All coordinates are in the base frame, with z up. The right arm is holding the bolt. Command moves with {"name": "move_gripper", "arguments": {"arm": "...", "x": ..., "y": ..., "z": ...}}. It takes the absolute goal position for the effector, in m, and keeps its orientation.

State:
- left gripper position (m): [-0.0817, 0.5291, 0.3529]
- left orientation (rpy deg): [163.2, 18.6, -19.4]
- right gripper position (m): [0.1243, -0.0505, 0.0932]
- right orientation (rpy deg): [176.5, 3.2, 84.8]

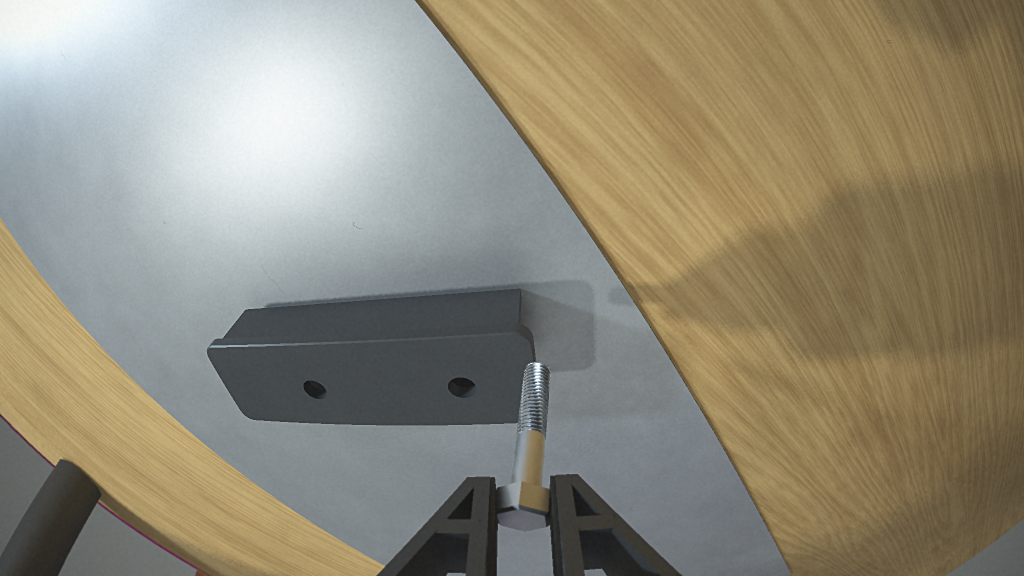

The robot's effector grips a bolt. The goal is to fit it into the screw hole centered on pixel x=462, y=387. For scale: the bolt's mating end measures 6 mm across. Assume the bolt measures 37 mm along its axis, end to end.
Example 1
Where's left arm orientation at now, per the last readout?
[163.2, 18.6, -19.4]

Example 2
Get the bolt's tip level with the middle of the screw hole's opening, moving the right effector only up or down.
{"name": "move_gripper", "arguments": {"arm": "right", "x": 0.1243, "y": -0.0505, "z": 0.0863}}
